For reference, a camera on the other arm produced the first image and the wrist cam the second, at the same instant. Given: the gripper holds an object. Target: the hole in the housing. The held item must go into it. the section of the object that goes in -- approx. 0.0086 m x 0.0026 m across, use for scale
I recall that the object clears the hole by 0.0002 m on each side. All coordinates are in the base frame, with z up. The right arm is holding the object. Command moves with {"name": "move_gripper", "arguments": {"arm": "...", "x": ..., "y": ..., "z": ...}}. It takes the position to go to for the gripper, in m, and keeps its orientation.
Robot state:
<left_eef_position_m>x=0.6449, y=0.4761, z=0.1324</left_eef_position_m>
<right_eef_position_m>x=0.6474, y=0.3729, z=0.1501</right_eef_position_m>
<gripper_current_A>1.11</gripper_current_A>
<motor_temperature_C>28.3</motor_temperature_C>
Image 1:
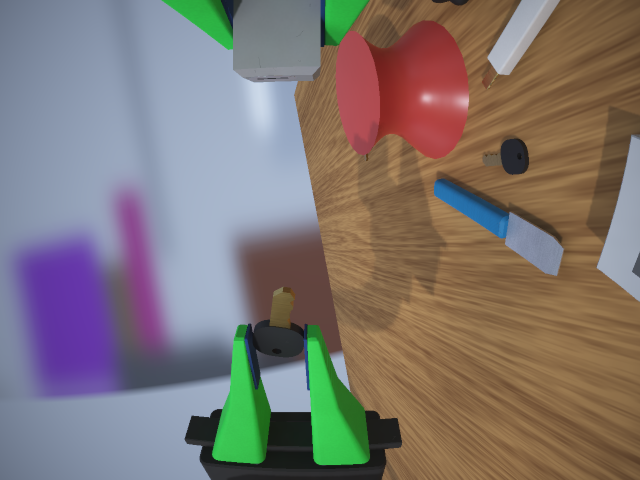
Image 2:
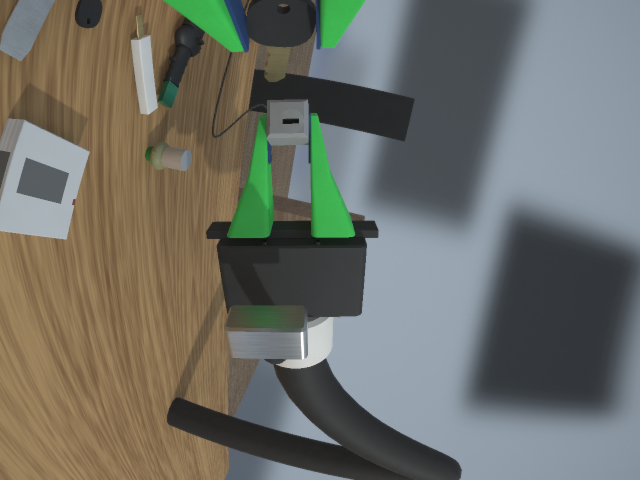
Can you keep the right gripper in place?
{"name": "move_gripper", "arguments": {"arm": "right", "x": 0.6474, "y": 0.3729, "z": 0.1501}}
